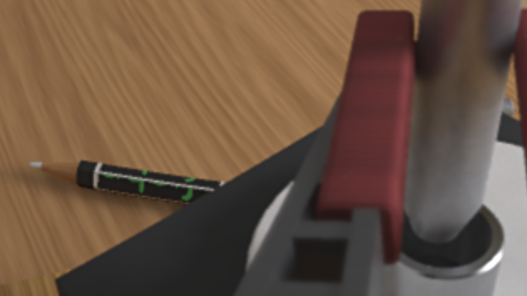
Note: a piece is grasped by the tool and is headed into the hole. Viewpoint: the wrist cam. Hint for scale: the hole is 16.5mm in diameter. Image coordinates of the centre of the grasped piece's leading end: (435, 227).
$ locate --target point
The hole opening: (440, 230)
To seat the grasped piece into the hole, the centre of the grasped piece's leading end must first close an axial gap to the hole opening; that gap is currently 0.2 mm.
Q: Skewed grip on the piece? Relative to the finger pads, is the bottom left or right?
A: Left
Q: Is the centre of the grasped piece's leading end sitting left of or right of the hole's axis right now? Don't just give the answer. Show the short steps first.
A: Bottom at (435, 227), hole at (440, 230)
Gap along the axis ≈ 0.2 mm
Pushed straight in, it lands at (435, 227)
Its miss has a component of 6.0 px left
Scale that way ≈ 6.35 px/mm
Offset = 6.0 / 6.35 = 0.9 mm
Answer: Left
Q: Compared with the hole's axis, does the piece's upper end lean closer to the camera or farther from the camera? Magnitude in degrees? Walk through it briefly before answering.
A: If it were straight, the piece would be seen about 46° from end-on
It's seen about 46° from end-on
Its upper end leans 46 - 46 = 0°
Answer: 0 degrees
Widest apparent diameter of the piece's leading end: 46 px
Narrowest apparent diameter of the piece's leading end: 31 px
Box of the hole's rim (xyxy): [388, 196, 492, 268]
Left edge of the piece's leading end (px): (412, 223)
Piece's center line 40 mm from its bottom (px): (469, 15)
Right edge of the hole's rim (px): (492, 238)
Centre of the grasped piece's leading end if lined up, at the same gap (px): (441, 230)
